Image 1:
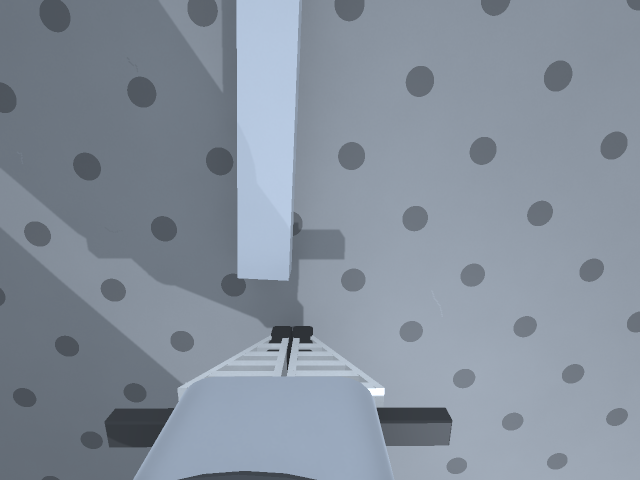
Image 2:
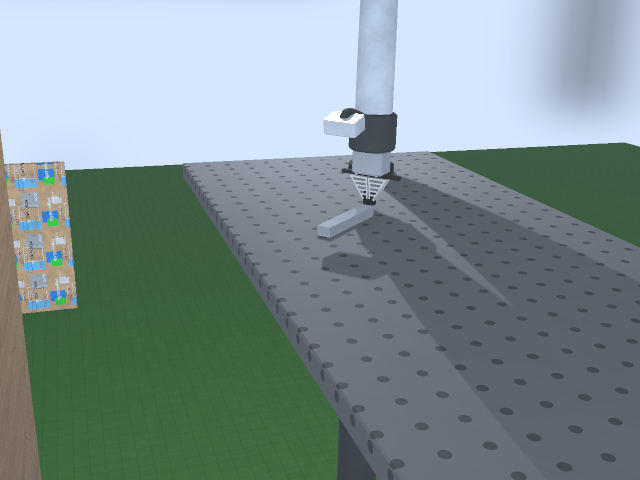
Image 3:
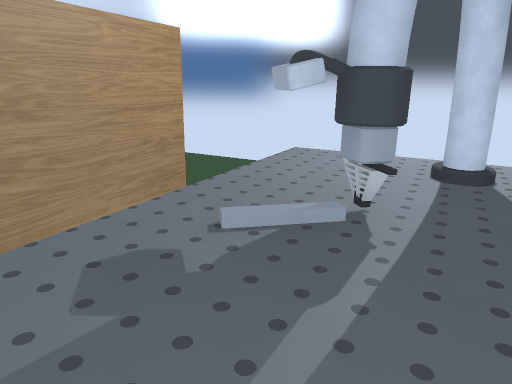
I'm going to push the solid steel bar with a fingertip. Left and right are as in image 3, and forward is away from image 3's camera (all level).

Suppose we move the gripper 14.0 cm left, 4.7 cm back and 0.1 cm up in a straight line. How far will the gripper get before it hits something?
About 2.5 cm
